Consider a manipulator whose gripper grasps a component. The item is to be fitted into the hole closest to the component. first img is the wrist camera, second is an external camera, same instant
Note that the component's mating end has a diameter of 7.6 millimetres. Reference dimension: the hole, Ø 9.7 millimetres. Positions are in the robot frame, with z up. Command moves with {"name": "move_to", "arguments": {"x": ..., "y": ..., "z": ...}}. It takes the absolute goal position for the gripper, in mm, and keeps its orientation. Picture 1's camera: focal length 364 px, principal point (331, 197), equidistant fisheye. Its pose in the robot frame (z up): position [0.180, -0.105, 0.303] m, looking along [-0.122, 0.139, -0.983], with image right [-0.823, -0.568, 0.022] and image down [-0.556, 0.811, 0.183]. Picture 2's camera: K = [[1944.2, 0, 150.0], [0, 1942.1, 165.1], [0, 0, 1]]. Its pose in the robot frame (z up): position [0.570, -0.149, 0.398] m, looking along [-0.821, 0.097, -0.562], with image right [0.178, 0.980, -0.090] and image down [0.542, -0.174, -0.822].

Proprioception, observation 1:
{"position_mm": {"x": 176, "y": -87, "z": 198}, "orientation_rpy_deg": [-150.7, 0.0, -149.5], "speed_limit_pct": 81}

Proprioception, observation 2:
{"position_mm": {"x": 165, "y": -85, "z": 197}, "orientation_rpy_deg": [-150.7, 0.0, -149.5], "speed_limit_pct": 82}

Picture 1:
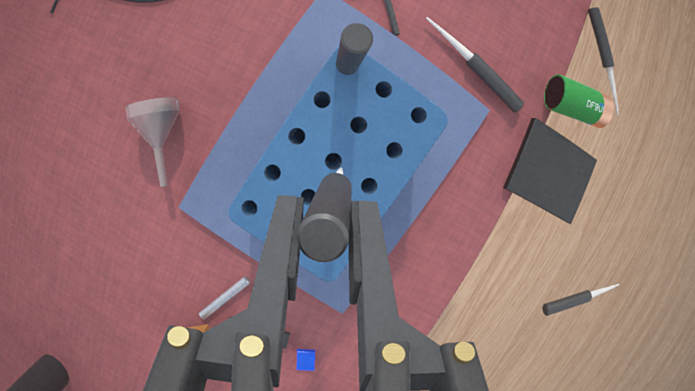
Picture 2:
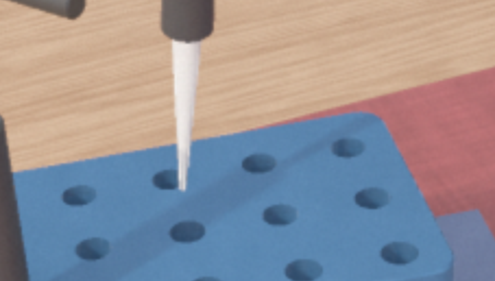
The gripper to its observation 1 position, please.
{"name": "move_to", "arguments": {"x": 176, "y": -87, "z": 198}}
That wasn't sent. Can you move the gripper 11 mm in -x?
{"name": "move_to", "arguments": {"x": 154, "y": -85, "z": 197}}
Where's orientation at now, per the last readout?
[-150.7, 0.0, -149.5]
